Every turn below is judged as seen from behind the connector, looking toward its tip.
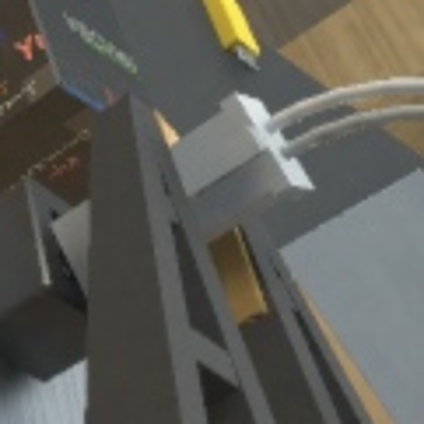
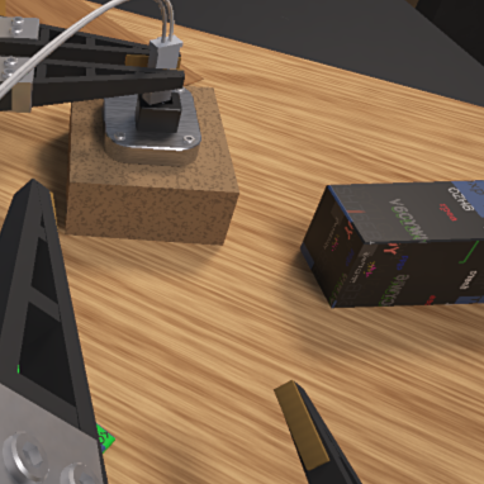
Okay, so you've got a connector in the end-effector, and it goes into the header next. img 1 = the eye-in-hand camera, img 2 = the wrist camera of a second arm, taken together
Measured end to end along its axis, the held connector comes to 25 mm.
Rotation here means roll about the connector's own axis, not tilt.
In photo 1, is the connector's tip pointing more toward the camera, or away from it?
away

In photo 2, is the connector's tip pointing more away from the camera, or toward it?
away

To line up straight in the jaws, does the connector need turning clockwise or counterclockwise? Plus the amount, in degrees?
27.0° clockwise
